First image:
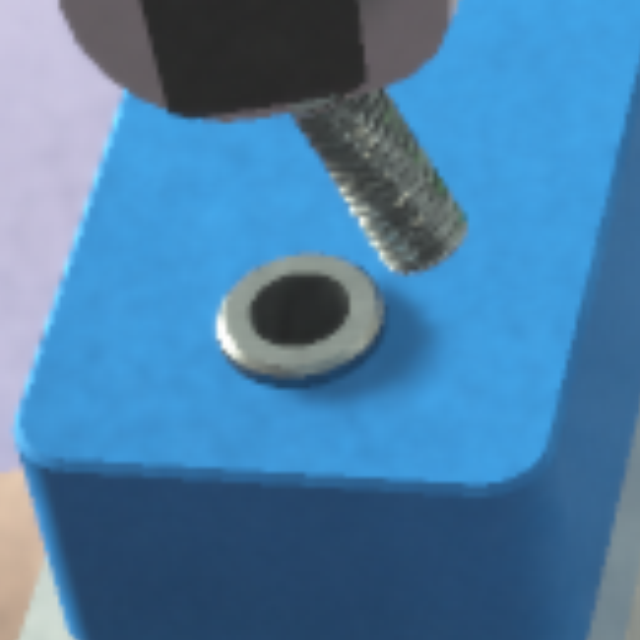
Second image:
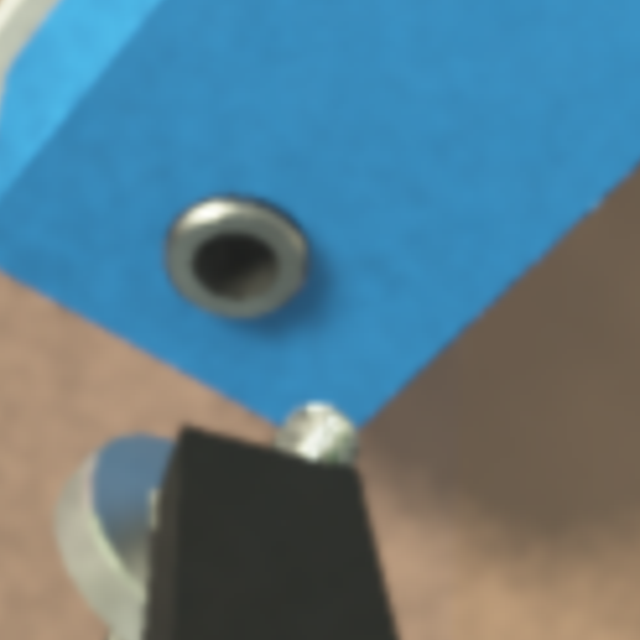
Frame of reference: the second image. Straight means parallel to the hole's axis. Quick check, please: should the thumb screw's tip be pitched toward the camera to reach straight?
Yes
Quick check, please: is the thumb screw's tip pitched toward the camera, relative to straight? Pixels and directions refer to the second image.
No
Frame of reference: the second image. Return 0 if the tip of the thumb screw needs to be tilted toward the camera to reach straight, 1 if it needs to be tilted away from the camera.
0
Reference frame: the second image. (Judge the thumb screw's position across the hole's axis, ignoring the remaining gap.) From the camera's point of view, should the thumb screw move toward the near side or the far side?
Toward the near side.
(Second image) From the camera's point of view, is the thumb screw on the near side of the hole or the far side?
The far side.
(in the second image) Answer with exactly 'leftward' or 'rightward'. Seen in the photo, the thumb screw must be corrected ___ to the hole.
leftward
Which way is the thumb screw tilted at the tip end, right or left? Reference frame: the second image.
Right
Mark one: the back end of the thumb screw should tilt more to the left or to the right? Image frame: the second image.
right
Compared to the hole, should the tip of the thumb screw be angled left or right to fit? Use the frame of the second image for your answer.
Left.
